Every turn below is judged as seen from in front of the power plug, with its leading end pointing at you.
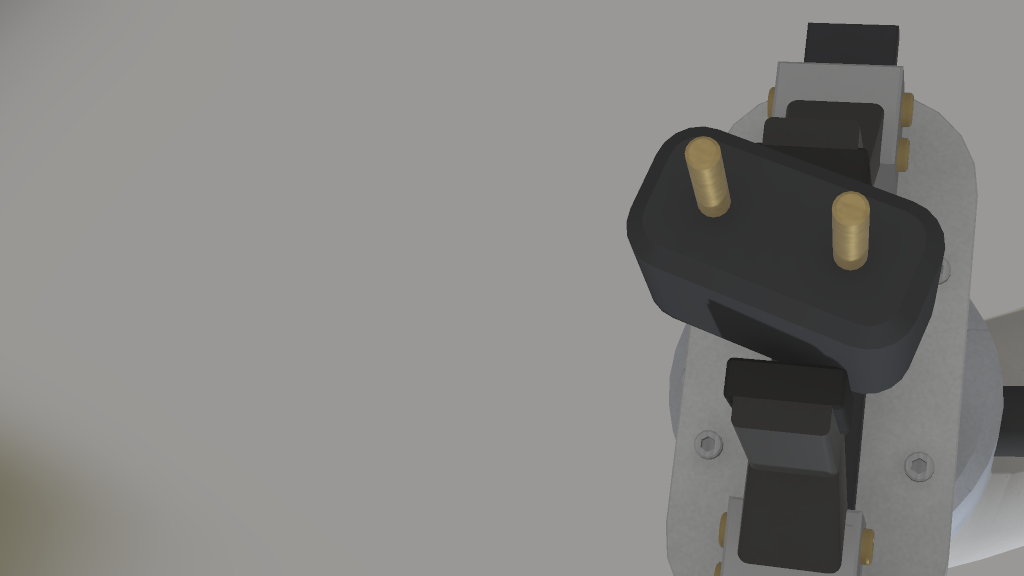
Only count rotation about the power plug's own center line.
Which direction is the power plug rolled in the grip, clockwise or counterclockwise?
clockwise
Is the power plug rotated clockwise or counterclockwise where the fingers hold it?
clockwise
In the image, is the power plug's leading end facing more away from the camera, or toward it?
toward
